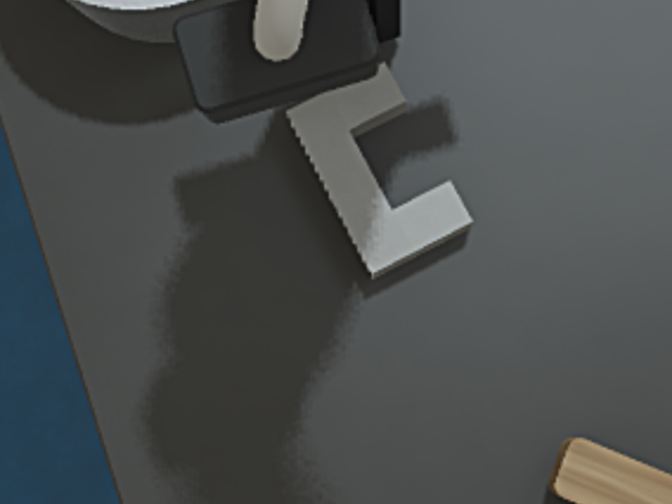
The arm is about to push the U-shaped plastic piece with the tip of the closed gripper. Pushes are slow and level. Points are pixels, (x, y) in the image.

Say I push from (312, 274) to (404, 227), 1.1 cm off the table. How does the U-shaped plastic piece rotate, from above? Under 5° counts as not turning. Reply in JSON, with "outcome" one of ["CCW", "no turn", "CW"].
{"outcome": "CCW"}

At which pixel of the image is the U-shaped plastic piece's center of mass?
(370, 174)

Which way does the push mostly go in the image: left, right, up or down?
right
